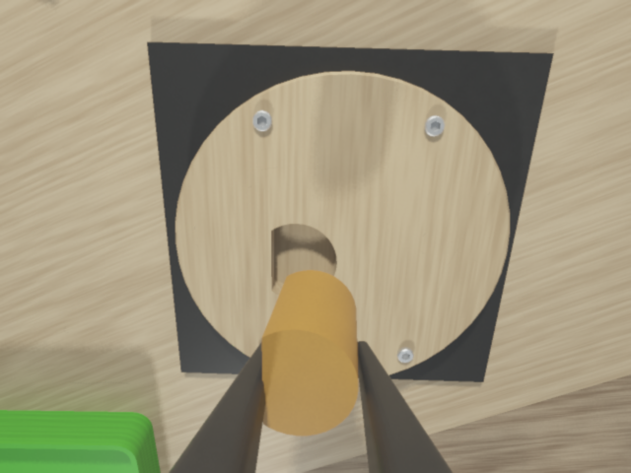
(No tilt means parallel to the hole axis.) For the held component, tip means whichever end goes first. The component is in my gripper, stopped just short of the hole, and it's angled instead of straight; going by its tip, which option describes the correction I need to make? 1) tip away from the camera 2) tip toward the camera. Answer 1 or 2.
2
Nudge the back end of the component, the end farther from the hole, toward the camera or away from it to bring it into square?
Away from it
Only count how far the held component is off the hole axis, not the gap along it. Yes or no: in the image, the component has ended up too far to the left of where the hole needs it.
No
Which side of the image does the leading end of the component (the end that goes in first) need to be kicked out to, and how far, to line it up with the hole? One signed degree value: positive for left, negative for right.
5°
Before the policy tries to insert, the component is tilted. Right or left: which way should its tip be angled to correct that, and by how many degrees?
Left, 5 degrees
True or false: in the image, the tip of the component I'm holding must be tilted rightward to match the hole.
False
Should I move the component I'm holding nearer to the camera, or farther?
I should move it nearer.
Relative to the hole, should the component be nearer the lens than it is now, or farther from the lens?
Nearer
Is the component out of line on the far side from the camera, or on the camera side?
On the far side from the camera, 6.6 mm.
